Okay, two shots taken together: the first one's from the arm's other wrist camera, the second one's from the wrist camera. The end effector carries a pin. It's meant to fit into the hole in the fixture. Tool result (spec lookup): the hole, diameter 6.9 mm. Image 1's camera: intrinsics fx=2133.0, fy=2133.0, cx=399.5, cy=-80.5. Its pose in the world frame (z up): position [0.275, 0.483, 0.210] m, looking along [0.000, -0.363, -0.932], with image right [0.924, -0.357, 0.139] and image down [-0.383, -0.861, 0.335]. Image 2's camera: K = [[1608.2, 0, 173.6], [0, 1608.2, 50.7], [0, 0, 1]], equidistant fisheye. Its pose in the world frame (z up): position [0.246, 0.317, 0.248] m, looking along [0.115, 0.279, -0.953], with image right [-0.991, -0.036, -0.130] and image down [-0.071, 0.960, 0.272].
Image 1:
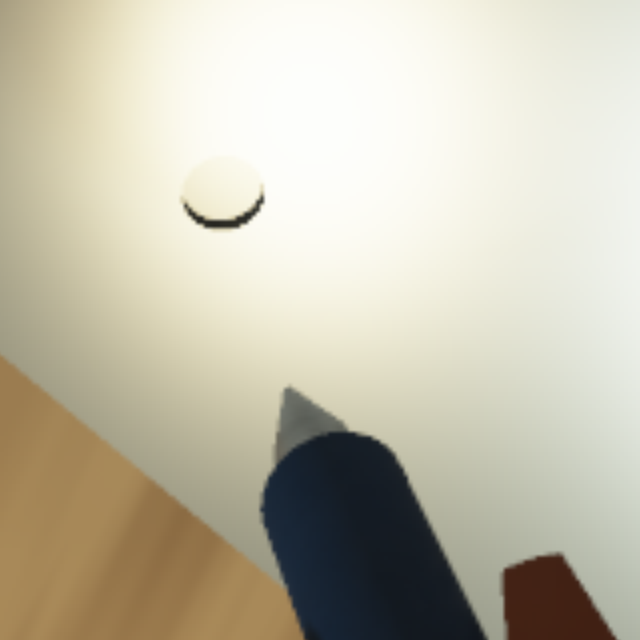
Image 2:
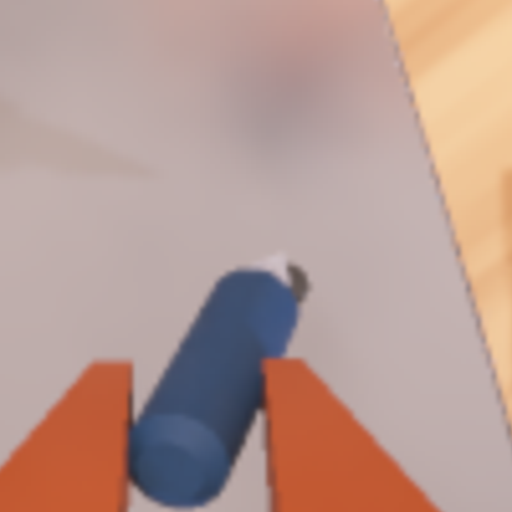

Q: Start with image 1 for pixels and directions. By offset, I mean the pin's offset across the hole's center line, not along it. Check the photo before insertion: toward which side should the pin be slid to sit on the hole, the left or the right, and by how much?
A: The left, 2.8 mm

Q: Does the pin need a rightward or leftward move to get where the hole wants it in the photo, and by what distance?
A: Leftward, 2.8 mm

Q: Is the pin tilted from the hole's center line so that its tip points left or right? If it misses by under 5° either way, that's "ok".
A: Left

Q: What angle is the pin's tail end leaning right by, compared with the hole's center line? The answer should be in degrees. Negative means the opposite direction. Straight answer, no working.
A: +7

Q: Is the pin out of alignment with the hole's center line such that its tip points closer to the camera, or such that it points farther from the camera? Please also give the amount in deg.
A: Farther, 2°

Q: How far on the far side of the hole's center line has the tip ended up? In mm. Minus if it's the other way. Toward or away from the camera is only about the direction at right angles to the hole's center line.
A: +10.3

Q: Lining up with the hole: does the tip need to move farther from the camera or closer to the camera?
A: Closer
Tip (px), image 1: (288, 391)
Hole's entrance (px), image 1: (223, 193)
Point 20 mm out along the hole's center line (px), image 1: (240, 317)
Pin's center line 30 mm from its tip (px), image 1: (383, 614)
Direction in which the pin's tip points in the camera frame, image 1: [-0.25, -0.27, 0.93]
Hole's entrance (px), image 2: (283, 285)
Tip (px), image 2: (280, 256)
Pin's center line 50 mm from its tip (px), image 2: (176, 460)
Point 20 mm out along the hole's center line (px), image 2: (272, 352)
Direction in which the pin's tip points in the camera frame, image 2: [0.26, -0.27, 0.93]
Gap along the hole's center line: 14.9 mm
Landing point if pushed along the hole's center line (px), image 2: (288, 212)
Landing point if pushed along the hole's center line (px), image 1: (272, 296)
